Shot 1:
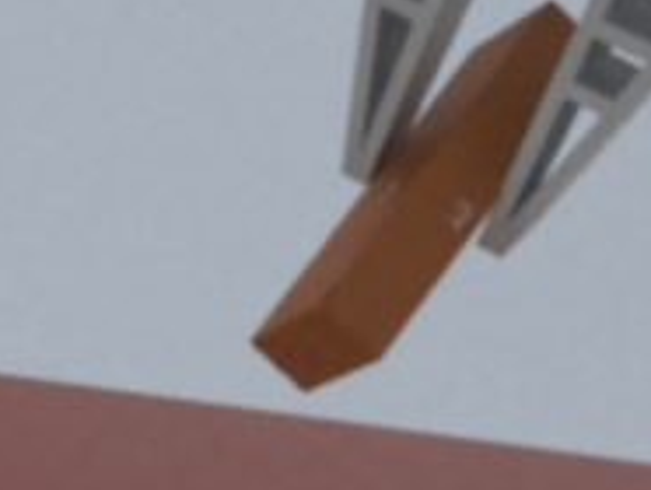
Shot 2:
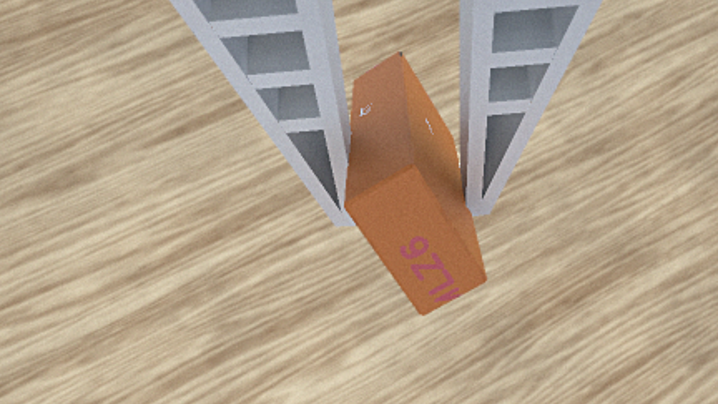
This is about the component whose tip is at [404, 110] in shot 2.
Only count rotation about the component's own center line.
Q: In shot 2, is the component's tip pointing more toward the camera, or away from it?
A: Away
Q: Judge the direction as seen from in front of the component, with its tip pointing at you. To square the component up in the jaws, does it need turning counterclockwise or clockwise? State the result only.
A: Counterclockwise
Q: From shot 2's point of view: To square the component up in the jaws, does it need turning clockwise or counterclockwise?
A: Clockwise
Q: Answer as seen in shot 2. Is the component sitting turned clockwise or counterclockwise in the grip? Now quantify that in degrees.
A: Counterclockwise, 27 degrees
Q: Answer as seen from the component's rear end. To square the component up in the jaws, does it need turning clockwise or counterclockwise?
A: Clockwise
